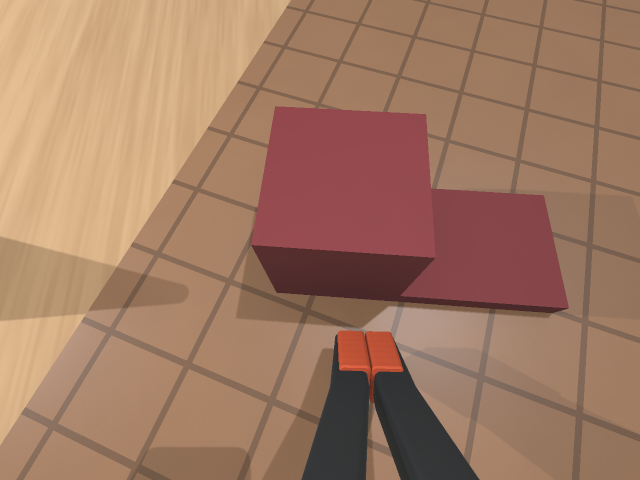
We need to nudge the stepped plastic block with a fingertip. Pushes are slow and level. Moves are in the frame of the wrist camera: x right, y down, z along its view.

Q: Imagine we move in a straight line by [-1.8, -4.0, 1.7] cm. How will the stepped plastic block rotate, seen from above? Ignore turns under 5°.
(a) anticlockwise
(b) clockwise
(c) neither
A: b

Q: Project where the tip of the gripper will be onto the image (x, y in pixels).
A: [312, 234]

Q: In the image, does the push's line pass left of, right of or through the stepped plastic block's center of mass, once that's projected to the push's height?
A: Left of it
